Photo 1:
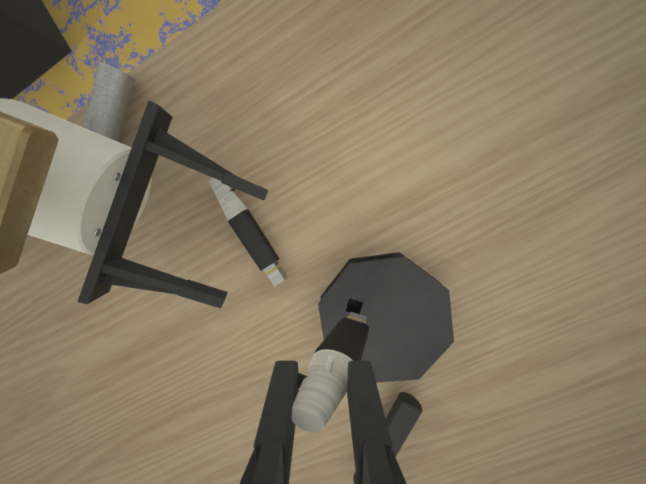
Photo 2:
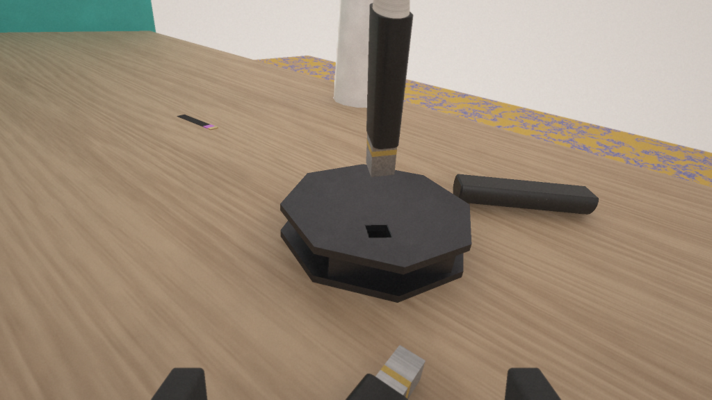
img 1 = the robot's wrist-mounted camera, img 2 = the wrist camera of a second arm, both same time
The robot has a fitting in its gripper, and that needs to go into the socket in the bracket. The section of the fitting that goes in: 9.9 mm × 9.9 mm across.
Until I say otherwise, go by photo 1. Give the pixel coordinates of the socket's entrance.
(354, 307)
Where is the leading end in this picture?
(357, 321)
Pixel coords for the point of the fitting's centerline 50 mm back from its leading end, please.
(340, 353)
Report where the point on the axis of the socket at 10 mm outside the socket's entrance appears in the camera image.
(354, 312)
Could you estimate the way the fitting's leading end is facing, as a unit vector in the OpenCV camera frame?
[0.26, 0.02, 0.96]
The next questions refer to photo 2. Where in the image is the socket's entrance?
(378, 230)
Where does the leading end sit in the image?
(379, 169)
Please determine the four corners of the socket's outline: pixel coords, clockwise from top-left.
(365, 224), (386, 224), (391, 237), (369, 237)
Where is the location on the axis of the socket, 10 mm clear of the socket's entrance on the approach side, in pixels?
(381, 212)
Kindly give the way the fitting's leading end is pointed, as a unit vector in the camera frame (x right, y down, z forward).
[-0.01, 0.75, 0.66]
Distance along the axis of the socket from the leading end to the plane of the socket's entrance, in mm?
30.9 mm
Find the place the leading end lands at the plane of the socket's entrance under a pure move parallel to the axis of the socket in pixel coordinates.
(371, 230)
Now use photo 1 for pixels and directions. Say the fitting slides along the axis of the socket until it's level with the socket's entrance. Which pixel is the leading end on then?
(356, 303)
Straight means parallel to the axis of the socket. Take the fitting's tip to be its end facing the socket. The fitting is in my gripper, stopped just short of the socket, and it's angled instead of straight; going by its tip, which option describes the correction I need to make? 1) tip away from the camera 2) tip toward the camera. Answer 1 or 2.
2
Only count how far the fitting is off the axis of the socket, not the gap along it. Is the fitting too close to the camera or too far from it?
Too close
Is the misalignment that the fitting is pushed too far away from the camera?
No
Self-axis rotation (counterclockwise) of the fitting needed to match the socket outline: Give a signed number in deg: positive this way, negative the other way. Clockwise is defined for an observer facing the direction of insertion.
-3
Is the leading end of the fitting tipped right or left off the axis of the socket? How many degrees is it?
right, 9°
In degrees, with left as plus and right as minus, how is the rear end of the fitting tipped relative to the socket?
+9°
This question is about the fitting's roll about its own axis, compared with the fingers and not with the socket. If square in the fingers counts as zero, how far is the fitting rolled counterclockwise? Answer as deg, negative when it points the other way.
-13
